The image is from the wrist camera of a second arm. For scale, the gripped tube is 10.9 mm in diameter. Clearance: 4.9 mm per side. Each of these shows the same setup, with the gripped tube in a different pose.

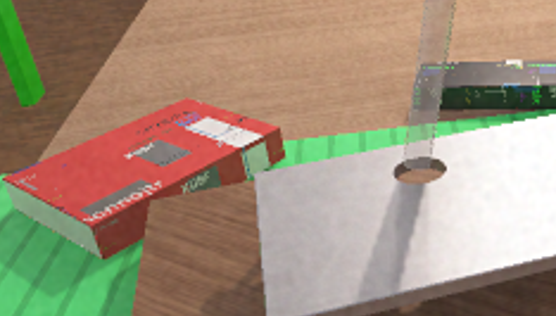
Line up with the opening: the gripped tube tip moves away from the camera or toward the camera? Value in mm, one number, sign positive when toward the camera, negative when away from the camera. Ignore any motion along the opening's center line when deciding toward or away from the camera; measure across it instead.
2.9

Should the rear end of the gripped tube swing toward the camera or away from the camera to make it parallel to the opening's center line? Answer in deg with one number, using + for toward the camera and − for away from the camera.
1

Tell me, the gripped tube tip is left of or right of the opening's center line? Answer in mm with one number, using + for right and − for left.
-1.1

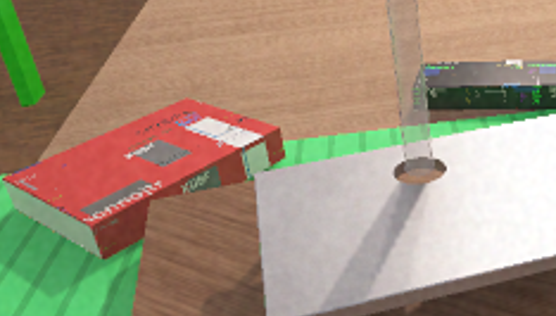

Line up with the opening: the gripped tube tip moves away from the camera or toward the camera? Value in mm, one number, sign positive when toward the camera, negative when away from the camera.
0.0

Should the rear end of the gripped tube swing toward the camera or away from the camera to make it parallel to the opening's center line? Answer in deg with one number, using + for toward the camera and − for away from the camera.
0

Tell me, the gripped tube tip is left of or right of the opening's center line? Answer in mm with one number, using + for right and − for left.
0.0

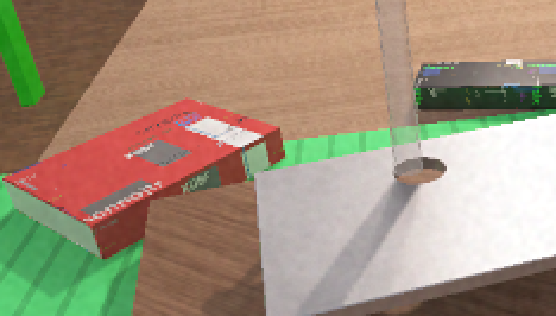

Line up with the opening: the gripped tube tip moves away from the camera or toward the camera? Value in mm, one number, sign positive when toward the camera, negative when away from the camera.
-4.8

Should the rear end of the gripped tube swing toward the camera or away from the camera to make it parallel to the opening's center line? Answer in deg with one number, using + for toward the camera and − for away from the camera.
12

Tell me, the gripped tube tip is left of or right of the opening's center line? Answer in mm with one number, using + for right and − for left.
-4.2

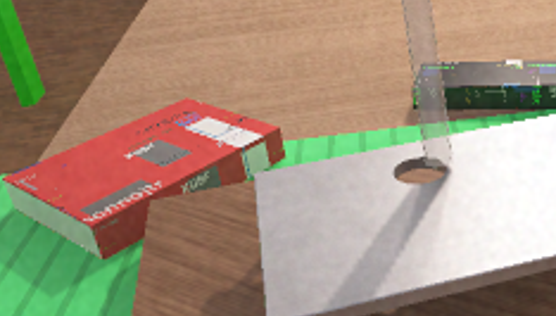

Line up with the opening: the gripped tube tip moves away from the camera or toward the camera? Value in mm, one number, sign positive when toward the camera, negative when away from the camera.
0.8

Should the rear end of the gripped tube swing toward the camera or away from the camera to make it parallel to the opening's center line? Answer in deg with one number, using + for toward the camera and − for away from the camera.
11

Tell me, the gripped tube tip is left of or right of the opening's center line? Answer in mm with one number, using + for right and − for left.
7.7
